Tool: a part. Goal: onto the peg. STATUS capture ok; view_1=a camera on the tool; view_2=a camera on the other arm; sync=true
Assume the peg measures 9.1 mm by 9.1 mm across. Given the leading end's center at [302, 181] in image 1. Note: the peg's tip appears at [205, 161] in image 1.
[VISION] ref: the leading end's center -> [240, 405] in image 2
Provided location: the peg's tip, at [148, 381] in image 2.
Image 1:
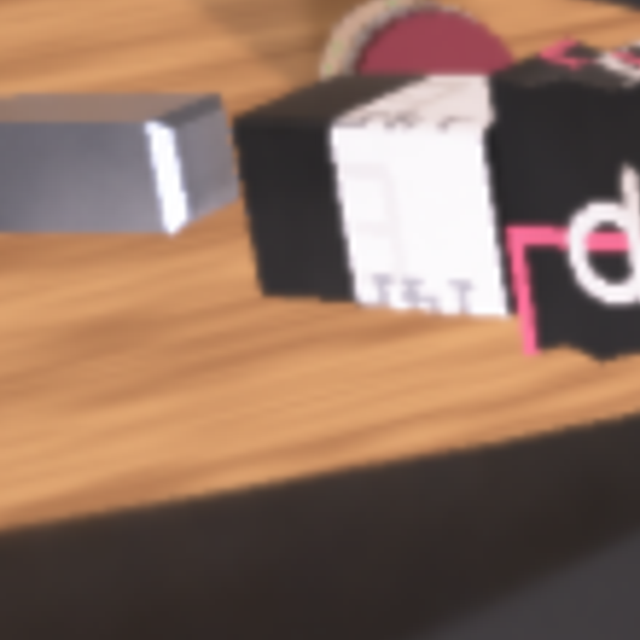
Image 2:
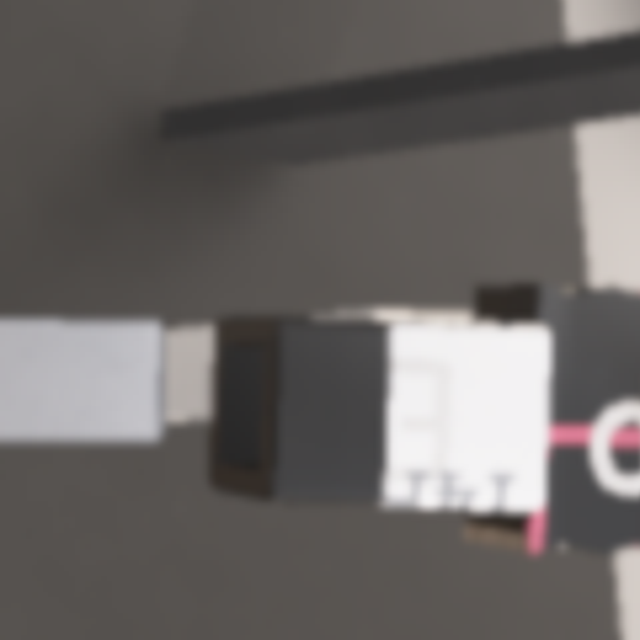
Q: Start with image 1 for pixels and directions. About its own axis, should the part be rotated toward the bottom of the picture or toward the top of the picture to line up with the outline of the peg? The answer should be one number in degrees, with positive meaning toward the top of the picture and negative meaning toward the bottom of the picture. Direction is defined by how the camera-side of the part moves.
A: 1
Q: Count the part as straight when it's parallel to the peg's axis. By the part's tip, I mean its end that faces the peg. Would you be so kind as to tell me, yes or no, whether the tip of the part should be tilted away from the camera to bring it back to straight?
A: No
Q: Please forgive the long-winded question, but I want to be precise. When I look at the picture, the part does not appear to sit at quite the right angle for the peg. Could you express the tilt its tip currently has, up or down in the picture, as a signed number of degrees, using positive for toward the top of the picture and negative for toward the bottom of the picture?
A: +3°
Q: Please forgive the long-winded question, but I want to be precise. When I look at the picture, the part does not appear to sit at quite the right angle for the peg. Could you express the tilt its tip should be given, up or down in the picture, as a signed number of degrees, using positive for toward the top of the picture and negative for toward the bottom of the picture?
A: -3°
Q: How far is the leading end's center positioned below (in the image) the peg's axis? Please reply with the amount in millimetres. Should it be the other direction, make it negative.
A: 2
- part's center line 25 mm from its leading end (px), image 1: [577, 197]
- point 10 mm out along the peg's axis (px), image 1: [314, 161]
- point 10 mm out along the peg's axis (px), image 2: [265, 382]
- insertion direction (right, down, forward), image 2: [-0.98, -0.01, -0.22]
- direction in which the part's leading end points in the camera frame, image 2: [-0.99, -0.04, -0.15]
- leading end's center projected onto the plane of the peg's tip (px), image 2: [145, 405]
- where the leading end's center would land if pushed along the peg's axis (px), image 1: [215, 181]
